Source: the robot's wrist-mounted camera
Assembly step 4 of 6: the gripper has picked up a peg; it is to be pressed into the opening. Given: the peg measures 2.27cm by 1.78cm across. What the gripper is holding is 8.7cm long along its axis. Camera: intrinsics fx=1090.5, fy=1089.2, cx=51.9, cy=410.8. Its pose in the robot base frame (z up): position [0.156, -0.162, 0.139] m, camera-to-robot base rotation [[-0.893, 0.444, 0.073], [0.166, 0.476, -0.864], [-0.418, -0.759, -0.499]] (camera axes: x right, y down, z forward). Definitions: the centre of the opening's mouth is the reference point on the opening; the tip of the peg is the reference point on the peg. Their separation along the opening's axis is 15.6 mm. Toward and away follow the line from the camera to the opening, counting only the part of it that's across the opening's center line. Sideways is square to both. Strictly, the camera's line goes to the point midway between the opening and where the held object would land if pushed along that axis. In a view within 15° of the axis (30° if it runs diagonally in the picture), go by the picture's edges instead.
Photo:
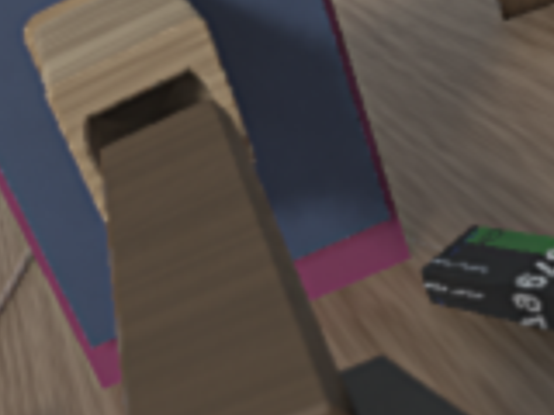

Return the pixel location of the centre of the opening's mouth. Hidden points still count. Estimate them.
[153, 129]
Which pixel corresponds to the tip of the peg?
[170, 157]
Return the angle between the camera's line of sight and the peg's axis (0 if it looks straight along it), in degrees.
21.4°
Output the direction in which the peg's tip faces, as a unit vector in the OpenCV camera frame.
[0.00, -0.55, 0.83]
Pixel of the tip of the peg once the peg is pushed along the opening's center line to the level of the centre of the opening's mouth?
[156, 128]
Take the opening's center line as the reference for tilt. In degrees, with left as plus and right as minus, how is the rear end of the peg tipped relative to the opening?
+4.1°
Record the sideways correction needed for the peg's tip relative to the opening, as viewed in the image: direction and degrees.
Left, 4.1°
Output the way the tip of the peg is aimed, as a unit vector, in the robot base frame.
[-0.19, -0.98, 0.01]
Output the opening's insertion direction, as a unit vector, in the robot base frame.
[-0.12, -0.99, 0.00]
